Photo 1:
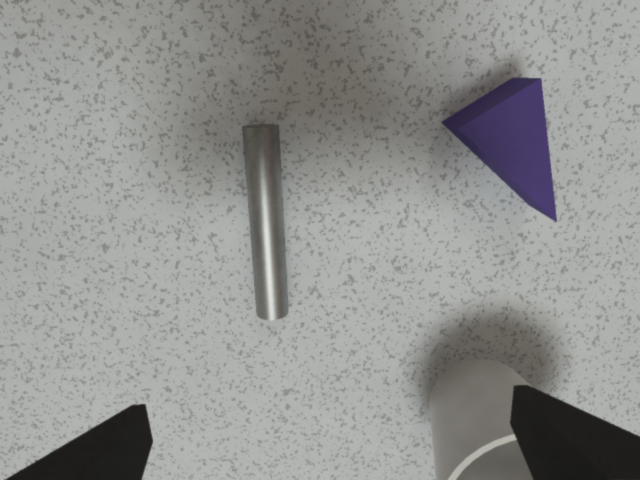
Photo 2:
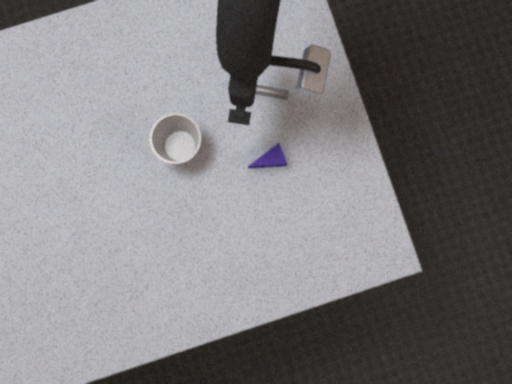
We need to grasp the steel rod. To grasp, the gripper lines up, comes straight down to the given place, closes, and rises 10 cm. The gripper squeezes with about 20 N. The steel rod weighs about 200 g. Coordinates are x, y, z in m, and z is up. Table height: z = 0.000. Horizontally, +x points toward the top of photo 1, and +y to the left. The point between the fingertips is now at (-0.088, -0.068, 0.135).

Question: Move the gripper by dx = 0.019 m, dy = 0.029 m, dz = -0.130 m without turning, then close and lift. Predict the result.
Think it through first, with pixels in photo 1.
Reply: Open fingertips: (169, 225) and (364, 215)
Their height above the table: 0.005 m
Way in: clear.
The fingers overlap it by 0.013 m from their tips.
Width at the pads: 0.017 m
Once gripped, the pads press on it head-on.
Weight: about 200 g
Center of mass: (266, 225), 0.001 m horizontally from the middle of where it's gripped
The pads can hold that.
Answer: It's held firmly, and lifts cleanly.

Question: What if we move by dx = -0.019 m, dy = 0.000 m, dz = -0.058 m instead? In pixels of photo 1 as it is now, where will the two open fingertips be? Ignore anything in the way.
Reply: (200, 364) and (450, 351)

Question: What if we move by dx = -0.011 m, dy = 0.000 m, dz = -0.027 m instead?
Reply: (178, 395) and (477, 380)
